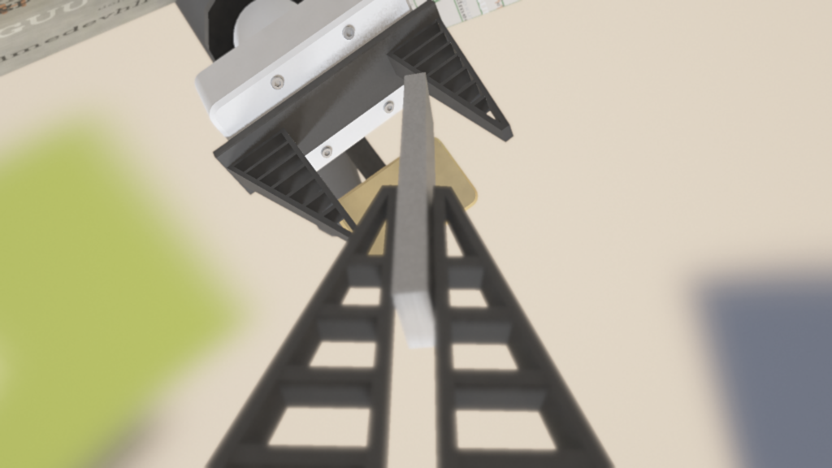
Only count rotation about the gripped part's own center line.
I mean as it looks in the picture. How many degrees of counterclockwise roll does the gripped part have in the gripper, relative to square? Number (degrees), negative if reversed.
10.4
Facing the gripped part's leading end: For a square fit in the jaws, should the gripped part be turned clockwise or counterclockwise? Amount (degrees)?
counterclockwise, 10.4 degrees
